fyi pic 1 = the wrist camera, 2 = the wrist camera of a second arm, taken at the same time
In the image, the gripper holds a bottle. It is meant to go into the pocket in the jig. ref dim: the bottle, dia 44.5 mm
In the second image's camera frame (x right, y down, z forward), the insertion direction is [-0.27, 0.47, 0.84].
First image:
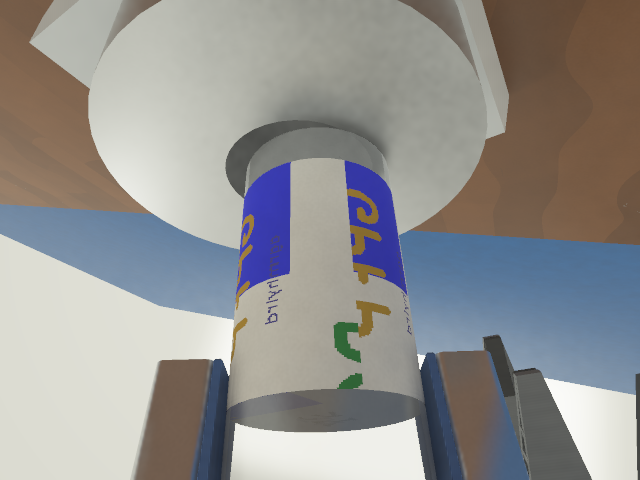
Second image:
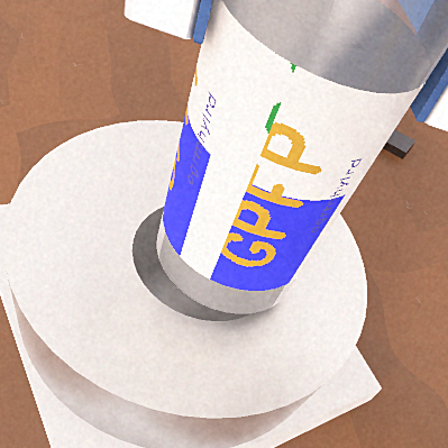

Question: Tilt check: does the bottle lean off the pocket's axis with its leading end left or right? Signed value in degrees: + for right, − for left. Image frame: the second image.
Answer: -1

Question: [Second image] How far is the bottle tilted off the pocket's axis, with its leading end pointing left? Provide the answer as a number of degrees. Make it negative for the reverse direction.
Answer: 1

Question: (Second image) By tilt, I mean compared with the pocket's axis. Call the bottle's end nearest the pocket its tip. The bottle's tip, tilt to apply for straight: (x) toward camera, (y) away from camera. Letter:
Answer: y
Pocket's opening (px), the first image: (299, 174)
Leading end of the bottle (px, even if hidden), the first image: (317, 176)
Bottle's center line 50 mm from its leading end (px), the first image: (322, 324)
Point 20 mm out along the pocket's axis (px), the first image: (298, 227)
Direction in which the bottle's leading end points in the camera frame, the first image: [-0.03, -0.84, 0.55]
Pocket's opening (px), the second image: (207, 257)
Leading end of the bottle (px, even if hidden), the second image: (226, 258)
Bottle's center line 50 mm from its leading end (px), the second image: (286, 118)
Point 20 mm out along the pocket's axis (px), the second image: (223, 213)
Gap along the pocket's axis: 1.1 mm
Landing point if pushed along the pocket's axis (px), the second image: (225, 260)
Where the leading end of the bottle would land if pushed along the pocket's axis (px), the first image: (317, 173)

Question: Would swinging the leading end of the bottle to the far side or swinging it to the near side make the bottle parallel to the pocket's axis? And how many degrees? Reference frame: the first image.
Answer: Near side, 2°

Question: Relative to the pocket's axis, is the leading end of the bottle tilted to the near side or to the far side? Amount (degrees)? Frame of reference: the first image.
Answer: Far side, 2°
